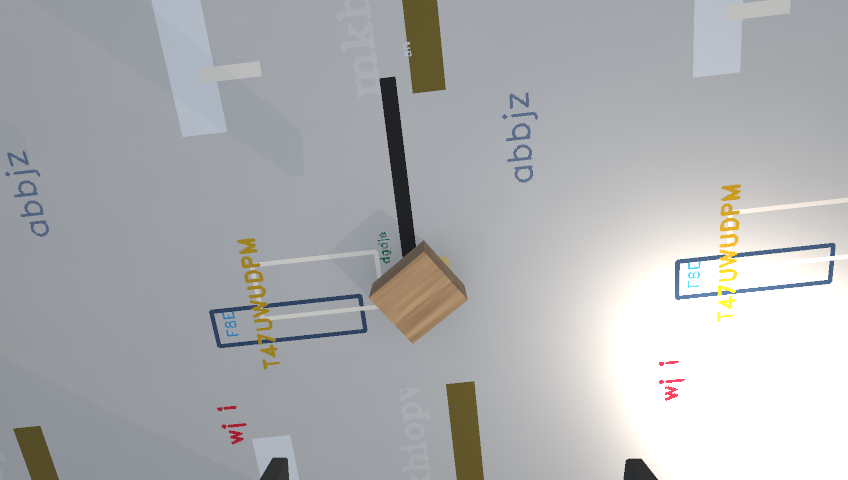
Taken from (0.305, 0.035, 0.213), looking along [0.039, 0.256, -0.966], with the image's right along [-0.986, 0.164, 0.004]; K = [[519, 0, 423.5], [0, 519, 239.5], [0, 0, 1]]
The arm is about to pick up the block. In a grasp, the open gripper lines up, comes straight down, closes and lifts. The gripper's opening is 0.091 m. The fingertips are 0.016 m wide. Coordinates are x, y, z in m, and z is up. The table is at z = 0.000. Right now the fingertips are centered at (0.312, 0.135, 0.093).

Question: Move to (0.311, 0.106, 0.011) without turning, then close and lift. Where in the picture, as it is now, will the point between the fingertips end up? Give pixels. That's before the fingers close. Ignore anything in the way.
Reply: (436, 279)

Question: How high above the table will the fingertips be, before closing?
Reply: 0.011 m

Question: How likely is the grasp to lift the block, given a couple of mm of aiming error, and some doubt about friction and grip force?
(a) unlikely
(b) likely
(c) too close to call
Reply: c
